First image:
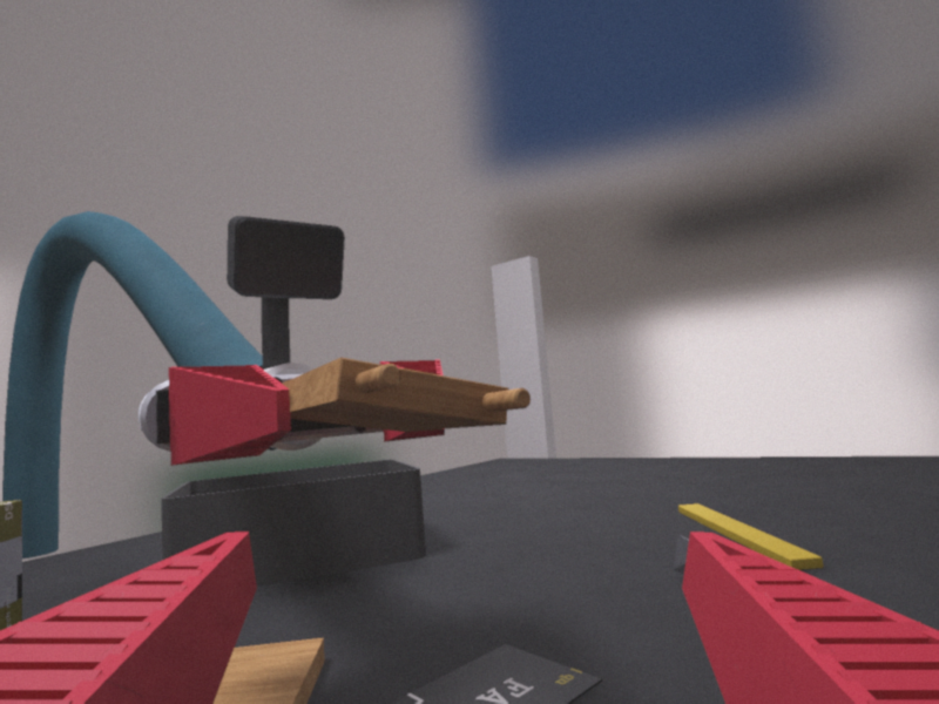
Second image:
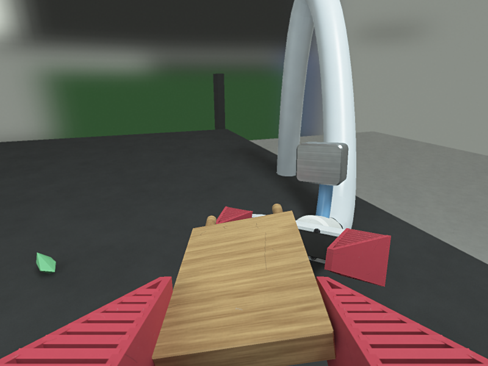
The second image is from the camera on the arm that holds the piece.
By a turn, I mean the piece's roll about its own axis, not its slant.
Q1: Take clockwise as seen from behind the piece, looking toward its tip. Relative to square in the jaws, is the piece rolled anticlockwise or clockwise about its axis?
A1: Anticlockwise
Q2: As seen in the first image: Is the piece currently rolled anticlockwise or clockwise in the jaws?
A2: Clockwise
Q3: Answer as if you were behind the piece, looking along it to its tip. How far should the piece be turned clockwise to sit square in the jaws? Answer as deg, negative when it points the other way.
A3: 11.5
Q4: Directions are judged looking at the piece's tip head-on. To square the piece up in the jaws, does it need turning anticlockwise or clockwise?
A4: Anticlockwise
